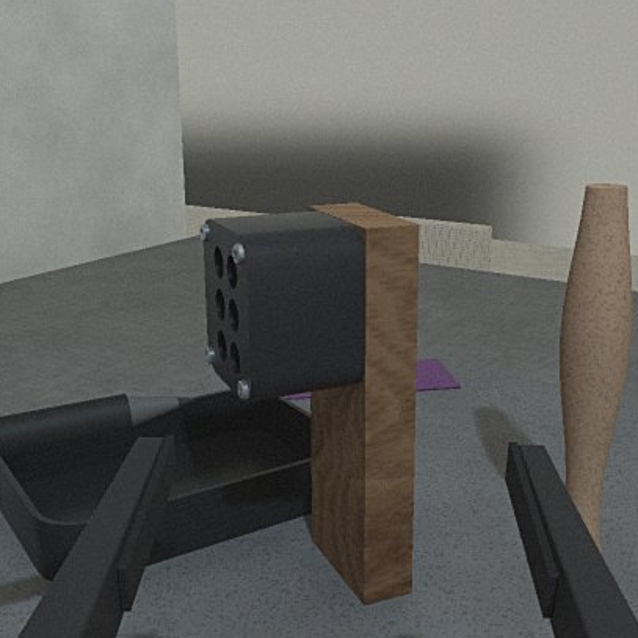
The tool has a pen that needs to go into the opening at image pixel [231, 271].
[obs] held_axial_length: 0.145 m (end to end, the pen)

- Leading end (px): [193, 399]
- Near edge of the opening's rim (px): [236, 270]
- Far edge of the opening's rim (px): [227, 273]
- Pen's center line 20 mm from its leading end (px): [120, 413]
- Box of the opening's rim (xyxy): [226, 254, 237, 288]
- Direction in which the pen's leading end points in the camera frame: [0.90, -0.15, 0.42]
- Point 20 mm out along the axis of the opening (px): [169, 277]
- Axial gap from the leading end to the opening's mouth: 23 mm
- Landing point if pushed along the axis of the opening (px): [271, 387]

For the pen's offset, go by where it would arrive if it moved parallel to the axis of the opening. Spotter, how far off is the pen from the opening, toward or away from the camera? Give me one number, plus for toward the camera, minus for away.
+25 mm

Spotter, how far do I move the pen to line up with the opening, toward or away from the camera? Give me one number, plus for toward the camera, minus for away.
-25 mm

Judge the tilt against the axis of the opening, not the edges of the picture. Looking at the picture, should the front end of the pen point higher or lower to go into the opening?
lower

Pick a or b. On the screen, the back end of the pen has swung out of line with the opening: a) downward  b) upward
a
